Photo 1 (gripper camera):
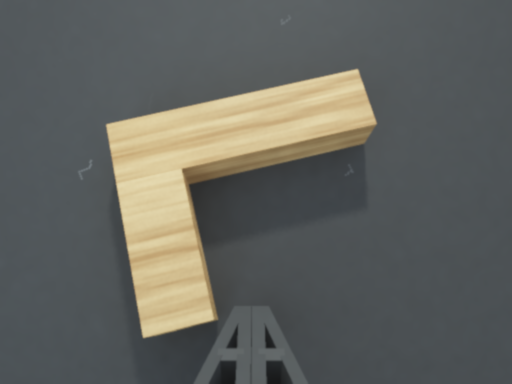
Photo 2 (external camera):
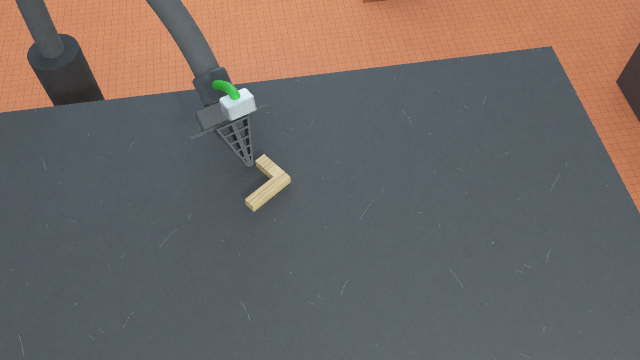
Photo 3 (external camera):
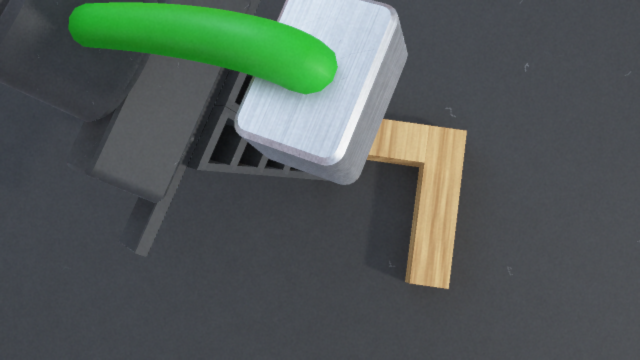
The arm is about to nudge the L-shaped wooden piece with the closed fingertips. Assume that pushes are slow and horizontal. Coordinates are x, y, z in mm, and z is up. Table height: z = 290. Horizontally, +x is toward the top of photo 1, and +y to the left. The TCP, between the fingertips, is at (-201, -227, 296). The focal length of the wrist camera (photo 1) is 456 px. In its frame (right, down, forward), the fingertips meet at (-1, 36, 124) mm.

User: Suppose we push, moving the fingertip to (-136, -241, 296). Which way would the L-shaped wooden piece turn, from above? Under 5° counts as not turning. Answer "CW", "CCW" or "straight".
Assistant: CCW
